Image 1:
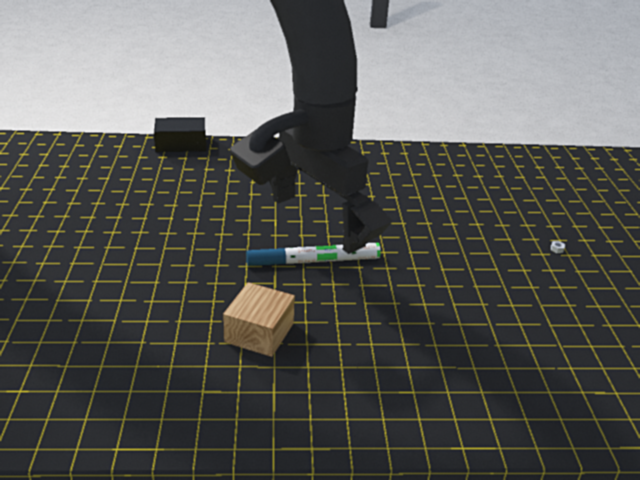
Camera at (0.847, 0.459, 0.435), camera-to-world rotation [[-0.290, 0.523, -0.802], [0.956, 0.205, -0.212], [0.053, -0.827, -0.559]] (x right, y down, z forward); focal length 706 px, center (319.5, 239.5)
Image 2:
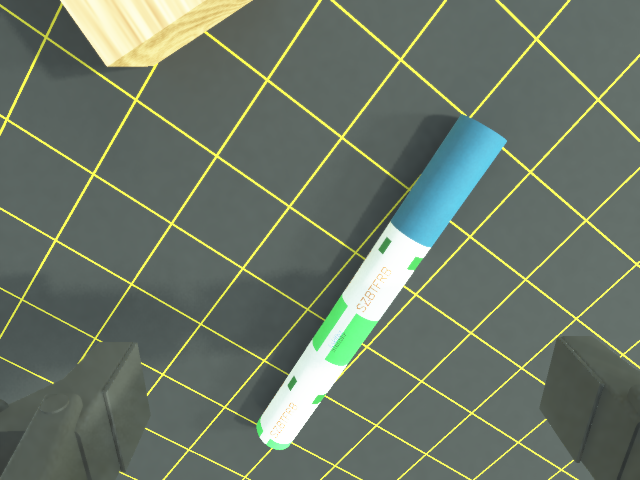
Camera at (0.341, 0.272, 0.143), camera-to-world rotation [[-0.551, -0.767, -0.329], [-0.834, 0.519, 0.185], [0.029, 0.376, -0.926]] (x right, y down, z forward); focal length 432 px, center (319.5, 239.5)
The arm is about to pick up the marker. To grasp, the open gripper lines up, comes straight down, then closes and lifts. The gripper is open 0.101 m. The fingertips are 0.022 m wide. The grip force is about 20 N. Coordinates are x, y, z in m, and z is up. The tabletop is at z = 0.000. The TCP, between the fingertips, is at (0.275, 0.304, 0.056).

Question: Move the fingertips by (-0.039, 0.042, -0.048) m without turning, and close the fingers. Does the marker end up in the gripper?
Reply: Yes.

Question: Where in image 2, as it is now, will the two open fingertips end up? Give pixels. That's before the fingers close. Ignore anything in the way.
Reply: (172, 412) and (424, 407)

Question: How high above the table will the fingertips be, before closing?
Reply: 0.008 m

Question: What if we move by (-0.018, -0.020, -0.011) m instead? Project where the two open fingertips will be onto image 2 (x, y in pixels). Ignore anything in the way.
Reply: (257, 361) and (615, 356)

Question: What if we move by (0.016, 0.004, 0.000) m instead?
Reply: (87, 342) and (509, 337)

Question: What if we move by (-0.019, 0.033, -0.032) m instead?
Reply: (140, 397) and (432, 392)

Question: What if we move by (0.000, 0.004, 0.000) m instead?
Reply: (131, 387) and (531, 381)

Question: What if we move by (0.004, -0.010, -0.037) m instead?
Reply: (200, 280) and (512, 277)
